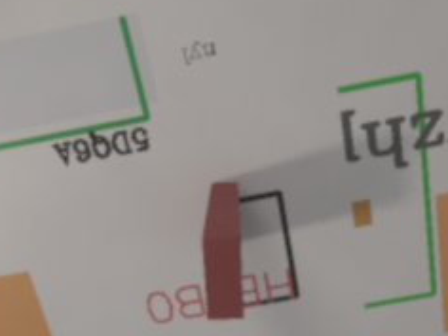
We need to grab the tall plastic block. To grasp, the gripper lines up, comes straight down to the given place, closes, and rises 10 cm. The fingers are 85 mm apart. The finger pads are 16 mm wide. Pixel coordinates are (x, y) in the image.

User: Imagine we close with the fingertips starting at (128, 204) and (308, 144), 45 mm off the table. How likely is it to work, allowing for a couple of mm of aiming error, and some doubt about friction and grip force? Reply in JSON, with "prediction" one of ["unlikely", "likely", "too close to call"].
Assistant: {"prediction": "unlikely"}
